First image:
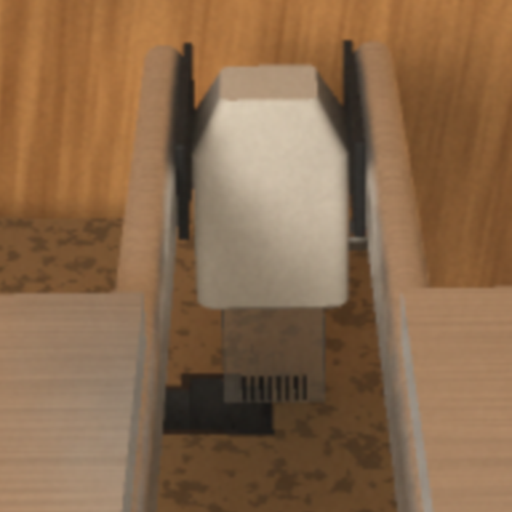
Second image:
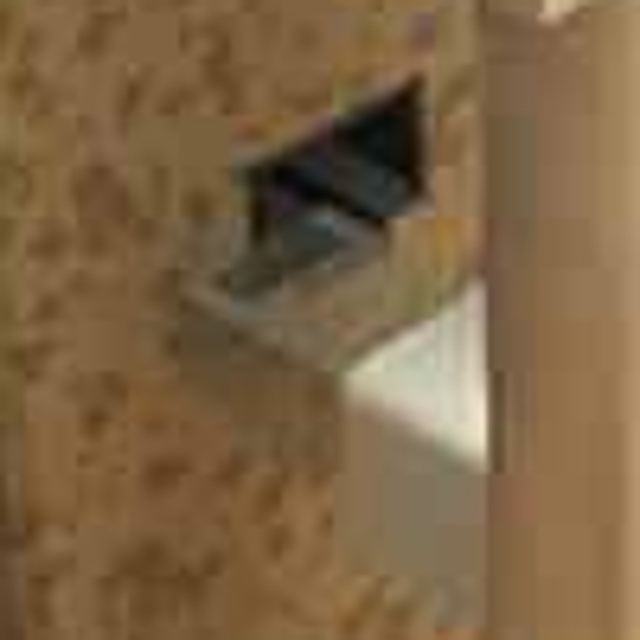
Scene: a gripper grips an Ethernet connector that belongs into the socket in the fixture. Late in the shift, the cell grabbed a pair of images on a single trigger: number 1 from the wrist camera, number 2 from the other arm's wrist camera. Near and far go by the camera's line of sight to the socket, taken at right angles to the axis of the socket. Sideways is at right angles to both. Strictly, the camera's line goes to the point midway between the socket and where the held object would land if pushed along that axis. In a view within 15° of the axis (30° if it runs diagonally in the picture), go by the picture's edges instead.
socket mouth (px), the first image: (212, 409)
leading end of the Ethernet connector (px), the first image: (274, 386)
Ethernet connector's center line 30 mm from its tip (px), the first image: (270, 163)
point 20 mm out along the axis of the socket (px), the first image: (215, 262)
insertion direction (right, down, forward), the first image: [-0.02, 0.92, 0.39]
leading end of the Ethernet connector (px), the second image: (254, 295)
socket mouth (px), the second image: (339, 183)
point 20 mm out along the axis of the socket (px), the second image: (587, 322)
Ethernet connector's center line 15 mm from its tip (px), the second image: (445, 398)
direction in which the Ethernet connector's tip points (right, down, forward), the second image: [-0.75, -0.36, 0.55]
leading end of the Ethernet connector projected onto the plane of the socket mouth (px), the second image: (250, 292)
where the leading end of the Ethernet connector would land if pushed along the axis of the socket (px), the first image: (274, 389)

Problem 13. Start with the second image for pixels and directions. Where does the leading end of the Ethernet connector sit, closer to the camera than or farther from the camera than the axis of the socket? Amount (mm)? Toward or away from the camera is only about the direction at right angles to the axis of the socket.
closer, 2.0 mm

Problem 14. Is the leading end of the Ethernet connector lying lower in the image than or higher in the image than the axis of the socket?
lower

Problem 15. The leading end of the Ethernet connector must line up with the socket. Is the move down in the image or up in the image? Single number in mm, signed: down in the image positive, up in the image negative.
-8.0

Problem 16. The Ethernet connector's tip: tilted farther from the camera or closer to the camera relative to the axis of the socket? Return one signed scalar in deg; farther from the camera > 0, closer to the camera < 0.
-2

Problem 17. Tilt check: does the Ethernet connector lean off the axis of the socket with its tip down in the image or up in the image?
down

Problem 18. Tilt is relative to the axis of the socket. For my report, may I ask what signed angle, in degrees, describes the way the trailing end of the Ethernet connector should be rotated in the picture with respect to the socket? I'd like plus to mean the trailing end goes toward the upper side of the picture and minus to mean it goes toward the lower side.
-2°
